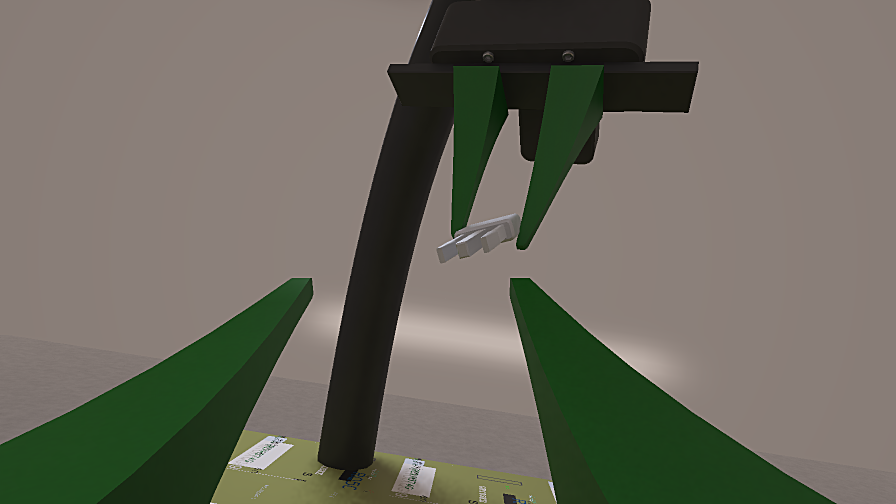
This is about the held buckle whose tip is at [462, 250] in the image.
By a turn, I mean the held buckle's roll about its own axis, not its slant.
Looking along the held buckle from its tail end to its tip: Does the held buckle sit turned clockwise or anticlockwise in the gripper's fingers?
Clockwise
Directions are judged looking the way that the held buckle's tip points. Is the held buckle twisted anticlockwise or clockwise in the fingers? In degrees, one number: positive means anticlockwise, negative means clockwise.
-19
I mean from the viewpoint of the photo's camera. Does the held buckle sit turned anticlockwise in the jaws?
Yes
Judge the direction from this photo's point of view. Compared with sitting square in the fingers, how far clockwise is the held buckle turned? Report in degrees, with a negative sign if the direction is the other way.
-19
